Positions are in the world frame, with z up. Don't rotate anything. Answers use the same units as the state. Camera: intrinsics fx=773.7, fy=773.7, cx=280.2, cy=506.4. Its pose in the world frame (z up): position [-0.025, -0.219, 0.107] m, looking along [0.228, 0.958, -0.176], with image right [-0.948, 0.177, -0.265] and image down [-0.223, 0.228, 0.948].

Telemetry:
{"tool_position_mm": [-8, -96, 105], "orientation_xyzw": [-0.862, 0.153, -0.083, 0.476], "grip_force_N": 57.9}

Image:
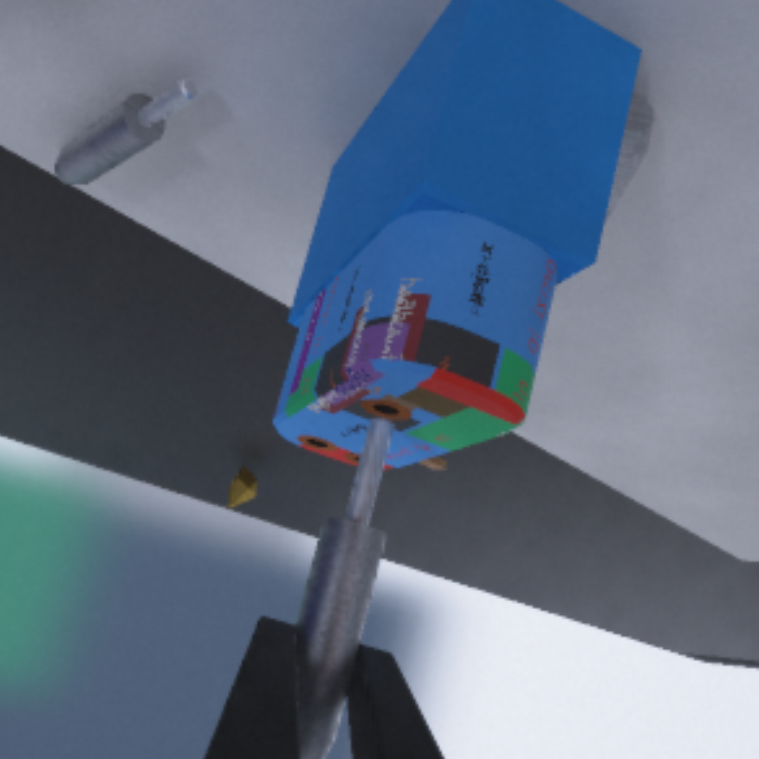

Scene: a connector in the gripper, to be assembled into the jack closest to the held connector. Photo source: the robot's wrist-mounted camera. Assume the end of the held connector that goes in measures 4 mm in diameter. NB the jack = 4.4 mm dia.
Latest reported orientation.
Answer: [-0.862, 0.153, -0.083, 0.476]
